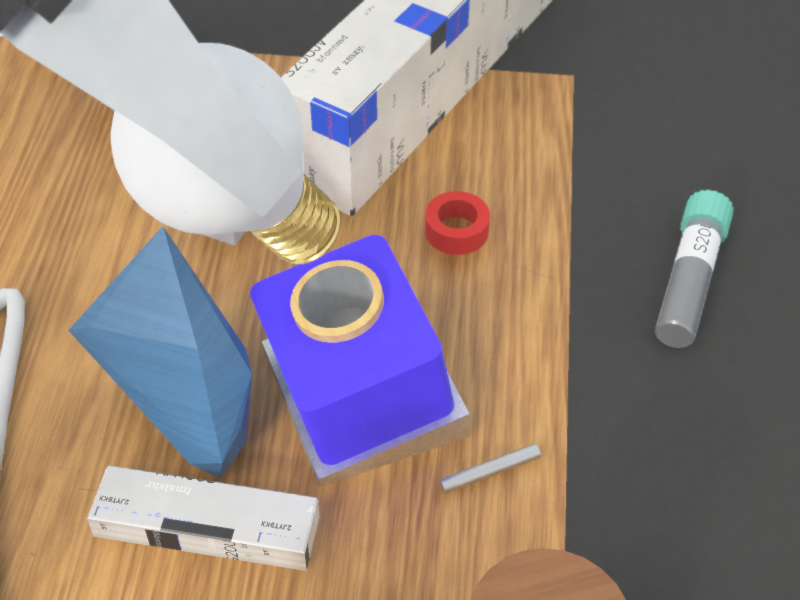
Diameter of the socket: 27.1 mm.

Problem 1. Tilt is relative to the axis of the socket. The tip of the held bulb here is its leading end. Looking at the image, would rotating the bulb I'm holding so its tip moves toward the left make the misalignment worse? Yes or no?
No
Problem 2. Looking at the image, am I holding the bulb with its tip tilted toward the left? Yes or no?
No
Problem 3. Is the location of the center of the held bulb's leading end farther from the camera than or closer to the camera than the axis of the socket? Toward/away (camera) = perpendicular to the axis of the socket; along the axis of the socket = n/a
Farther
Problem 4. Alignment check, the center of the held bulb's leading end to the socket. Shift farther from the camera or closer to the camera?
Closer
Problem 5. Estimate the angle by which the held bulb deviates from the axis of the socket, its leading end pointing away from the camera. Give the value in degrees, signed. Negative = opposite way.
2.3
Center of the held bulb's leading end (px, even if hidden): (308, 231)
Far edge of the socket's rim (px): (326, 268)
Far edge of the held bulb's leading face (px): (299, 206)
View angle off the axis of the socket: 38.0°
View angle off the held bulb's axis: 42.7°
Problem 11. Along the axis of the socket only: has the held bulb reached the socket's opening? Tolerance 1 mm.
No
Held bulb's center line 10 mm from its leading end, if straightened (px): (302, 212)
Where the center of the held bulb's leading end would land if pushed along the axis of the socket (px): (330, 293)
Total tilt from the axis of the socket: 19.2°
